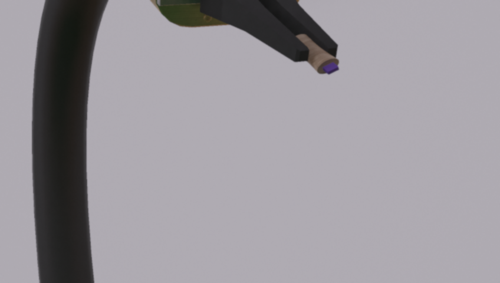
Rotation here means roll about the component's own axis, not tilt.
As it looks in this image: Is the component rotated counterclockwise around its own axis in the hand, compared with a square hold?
Yes
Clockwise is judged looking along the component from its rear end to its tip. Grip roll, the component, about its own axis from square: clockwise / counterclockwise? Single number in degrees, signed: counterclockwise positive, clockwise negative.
-21
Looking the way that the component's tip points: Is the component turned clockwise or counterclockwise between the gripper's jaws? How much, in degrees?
Clockwise, 21 degrees
